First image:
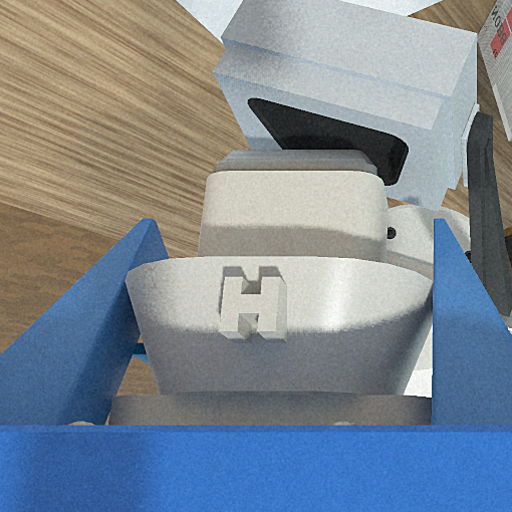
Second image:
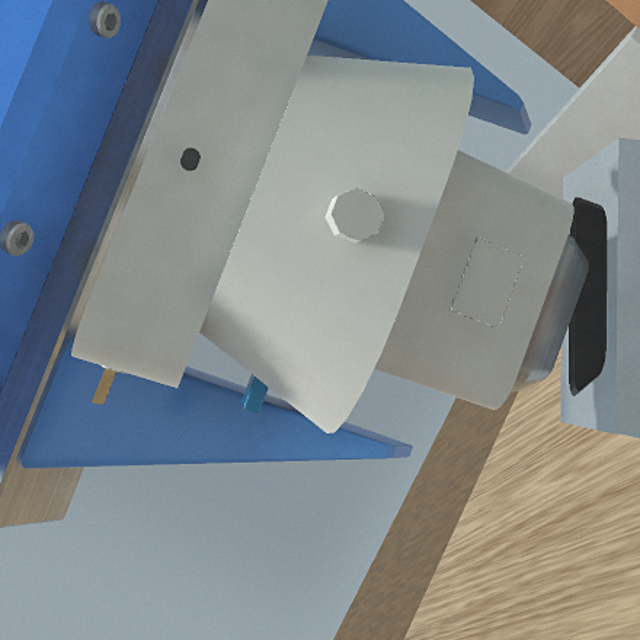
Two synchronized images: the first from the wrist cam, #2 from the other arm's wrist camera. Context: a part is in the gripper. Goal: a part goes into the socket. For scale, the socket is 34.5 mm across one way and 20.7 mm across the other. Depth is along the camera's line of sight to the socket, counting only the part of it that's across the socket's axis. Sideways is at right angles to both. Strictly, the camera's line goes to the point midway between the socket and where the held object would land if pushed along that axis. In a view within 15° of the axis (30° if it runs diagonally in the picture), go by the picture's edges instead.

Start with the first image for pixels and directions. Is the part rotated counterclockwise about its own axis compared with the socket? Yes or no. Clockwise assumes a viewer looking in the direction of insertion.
no

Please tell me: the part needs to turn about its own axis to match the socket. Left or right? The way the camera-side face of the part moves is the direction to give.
left

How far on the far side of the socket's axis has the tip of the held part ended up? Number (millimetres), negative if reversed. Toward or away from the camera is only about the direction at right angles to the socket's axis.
3

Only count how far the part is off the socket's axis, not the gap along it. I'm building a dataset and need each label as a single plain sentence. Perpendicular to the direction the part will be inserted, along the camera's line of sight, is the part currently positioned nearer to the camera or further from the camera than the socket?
It is positioned further from the camera.

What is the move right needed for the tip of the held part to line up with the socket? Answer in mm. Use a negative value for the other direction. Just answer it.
4

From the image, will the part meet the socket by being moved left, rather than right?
No
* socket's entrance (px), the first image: (332, 146)
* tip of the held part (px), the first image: (303, 166)
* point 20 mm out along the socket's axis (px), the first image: (294, 224)
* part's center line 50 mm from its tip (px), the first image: (285, 404)
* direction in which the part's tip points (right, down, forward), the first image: [0.00, -0.94, 0.35]
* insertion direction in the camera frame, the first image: [0.33, -0.85, 0.41]
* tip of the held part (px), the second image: (553, 318)
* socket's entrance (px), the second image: (586, 293)
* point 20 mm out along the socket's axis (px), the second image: (471, 289)
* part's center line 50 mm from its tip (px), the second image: (253, 198)
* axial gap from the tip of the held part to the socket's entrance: 6 mm
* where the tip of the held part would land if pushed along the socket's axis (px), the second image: (588, 319)
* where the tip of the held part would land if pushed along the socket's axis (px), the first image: (314, 143)

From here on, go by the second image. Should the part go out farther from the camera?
Yes

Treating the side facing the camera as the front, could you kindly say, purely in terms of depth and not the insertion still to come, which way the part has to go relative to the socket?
Toward the back

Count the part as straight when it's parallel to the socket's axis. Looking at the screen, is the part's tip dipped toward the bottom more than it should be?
Yes
